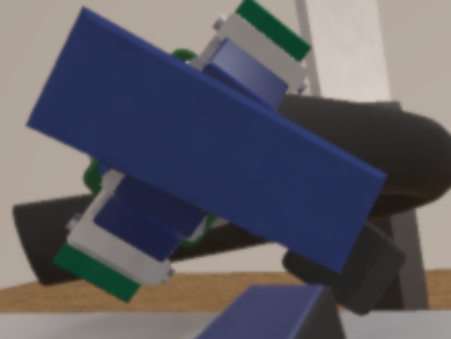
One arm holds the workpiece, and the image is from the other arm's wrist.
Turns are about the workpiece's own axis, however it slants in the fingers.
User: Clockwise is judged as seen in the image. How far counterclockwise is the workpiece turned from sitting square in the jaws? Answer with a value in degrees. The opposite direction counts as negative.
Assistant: 9

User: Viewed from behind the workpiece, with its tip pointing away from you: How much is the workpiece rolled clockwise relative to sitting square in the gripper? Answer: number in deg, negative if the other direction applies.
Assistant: 9
